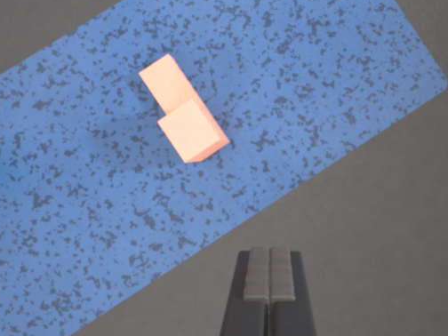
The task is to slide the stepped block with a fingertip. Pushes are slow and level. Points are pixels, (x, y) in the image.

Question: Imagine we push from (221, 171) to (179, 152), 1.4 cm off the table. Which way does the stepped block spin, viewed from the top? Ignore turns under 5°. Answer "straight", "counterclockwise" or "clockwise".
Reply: clockwise
